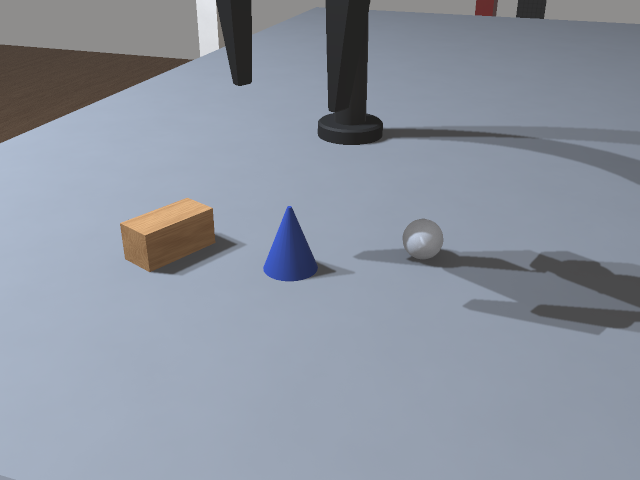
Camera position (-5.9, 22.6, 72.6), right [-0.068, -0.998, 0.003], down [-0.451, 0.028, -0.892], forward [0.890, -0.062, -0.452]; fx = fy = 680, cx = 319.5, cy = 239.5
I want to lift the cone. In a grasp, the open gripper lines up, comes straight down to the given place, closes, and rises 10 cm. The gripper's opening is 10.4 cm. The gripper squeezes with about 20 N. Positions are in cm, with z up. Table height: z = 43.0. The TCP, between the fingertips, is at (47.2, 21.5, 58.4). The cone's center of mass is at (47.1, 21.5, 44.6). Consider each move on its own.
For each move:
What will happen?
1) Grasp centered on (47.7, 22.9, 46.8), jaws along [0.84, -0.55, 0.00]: A finger catches its edge, and pushes it aside.
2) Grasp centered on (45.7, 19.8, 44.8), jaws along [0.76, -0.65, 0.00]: It slips out as the fingers close.
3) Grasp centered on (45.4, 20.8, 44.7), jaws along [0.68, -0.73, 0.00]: It slips out as the fingers close.
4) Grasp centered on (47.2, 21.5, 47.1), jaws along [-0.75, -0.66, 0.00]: It's held firmly, and lifts cleanly.
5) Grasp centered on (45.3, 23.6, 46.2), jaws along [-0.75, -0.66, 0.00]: The fingers miss it, and close on air.
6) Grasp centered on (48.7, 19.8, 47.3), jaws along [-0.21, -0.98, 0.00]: The fingers miss it, and close on air.
